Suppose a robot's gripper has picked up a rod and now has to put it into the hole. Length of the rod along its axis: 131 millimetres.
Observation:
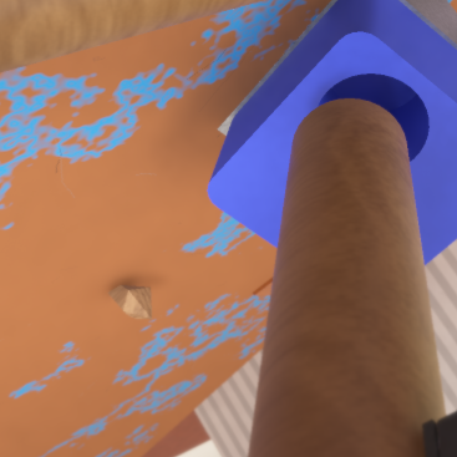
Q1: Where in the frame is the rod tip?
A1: [349, 152]

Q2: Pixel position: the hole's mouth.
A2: [371, 125]

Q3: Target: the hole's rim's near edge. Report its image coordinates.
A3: [376, 73]

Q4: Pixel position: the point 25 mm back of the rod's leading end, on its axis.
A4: [349, 199]

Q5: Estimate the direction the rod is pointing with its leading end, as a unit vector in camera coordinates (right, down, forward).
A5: [0.00, -0.47, 0.88]

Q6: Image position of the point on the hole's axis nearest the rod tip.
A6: [367, 174]

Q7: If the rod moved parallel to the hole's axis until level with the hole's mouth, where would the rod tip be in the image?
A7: [354, 104]

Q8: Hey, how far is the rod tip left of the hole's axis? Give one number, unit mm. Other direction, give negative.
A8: 5

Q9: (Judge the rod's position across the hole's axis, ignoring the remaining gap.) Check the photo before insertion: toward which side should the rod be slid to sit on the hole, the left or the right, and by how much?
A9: The right, 5 mm

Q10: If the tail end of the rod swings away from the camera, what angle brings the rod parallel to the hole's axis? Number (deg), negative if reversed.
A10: 6

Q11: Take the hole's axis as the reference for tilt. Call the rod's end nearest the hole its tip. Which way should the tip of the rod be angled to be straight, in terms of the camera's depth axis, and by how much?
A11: Toward the camera, 6°

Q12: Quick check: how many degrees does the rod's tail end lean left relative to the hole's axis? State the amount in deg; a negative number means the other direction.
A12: -3

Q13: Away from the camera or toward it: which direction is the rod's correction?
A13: Away from the camera.
